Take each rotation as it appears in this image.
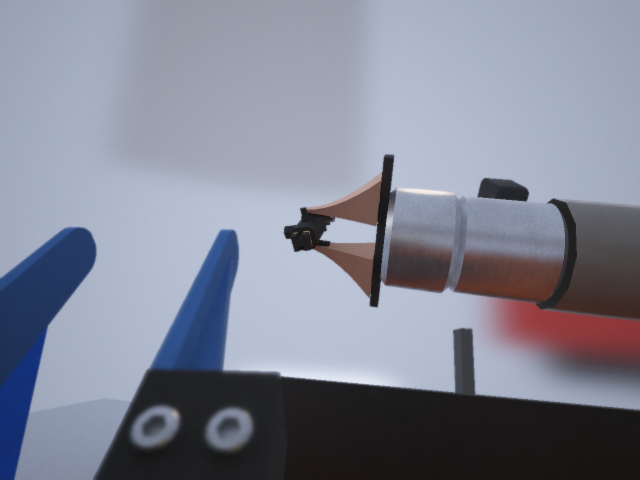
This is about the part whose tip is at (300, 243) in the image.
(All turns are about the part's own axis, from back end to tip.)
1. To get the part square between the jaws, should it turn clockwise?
yes

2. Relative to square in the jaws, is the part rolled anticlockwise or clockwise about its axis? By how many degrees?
anticlockwise, 13 degrees
